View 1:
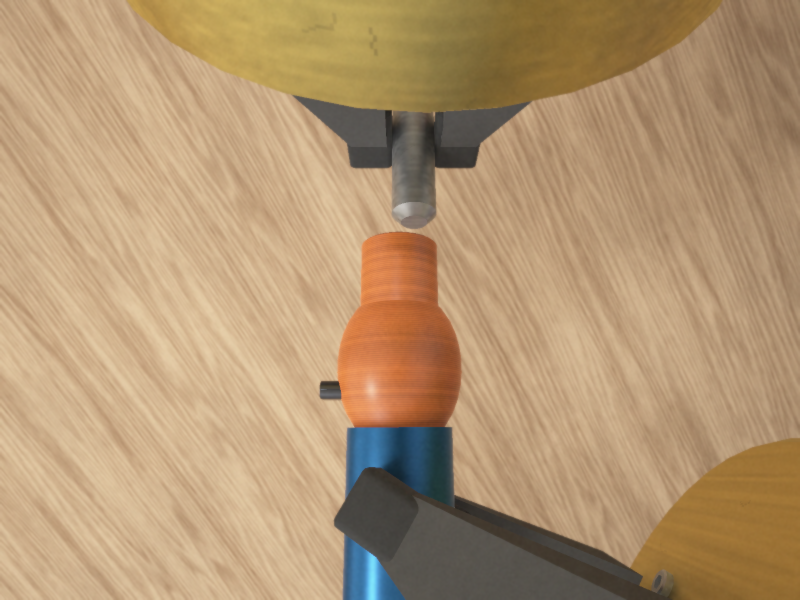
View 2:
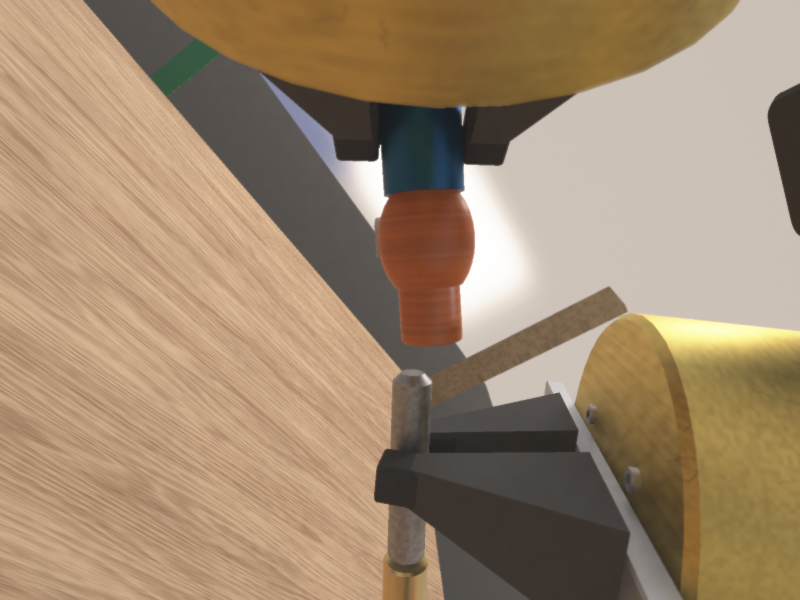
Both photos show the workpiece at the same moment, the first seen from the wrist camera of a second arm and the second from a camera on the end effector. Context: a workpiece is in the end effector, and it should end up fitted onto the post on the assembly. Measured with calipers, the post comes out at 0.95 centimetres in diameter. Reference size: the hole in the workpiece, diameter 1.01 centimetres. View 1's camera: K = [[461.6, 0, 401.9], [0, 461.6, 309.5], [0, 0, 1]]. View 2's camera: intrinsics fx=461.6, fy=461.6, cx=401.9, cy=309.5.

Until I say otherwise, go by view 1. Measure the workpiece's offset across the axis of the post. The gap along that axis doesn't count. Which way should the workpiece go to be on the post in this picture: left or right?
right

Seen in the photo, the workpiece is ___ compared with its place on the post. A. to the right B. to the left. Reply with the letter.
B

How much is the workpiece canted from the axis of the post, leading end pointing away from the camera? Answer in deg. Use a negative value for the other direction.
-5

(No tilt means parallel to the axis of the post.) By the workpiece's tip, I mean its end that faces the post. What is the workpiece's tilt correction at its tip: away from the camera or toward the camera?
The tip needs 5° away from the camera.

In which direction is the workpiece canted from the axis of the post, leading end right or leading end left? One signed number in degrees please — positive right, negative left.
0

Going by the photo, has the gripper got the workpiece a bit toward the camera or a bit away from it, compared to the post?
A bit toward the camera, 4.1 mm.

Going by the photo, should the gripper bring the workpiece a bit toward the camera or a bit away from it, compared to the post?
A bit away from the camera, 4.1 mm.
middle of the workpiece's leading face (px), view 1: (399, 246)
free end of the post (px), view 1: (414, 222)
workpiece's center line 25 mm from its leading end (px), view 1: (399, 374)
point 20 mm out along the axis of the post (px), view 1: (414, 312)
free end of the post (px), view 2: (412, 372)
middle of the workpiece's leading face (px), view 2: (432, 339)
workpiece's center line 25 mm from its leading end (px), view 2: (426, 234)
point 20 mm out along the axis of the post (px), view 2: (415, 289)
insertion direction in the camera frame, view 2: [-0.03, 0.99, 0.16]
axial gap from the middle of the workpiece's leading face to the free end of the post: 7.7 mm
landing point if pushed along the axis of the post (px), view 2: (430, 370)
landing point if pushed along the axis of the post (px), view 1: (399, 212)

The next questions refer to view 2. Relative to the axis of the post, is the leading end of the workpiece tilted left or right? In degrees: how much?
5° right

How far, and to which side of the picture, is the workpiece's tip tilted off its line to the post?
5° to the right
